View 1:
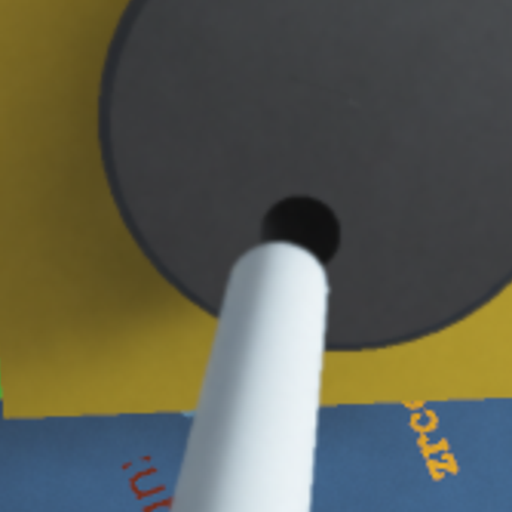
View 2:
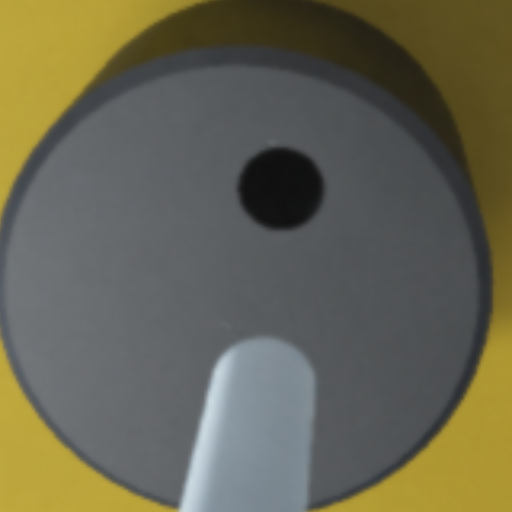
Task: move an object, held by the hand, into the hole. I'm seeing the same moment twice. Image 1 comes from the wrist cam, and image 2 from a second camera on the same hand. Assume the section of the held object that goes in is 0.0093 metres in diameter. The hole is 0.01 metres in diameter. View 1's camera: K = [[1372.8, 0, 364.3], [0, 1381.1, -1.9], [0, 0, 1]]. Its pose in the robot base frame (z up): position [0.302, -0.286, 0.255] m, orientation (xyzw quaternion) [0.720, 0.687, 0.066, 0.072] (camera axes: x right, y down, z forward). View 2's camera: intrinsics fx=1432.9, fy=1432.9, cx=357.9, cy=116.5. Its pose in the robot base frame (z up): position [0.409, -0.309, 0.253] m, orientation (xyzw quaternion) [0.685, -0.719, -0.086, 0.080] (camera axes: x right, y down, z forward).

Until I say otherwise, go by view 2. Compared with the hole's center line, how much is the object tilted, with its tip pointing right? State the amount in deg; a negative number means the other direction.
0

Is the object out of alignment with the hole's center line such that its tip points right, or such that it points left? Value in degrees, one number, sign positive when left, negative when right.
0

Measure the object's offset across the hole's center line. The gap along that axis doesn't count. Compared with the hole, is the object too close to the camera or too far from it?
Too far

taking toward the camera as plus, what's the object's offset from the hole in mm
-7.9 mm
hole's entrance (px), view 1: (300, 234)
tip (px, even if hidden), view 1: (278, 285)
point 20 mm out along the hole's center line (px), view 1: (290, 301)
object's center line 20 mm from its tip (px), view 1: (261, 383)
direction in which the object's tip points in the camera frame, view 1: [0.00, -0.19, 0.98]
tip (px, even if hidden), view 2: (264, 381)
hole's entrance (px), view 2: (281, 189)
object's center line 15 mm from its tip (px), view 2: (252, 456)
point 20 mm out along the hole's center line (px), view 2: (270, 245)
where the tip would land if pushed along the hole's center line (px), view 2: (284, 256)
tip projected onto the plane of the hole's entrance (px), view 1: (297, 170)
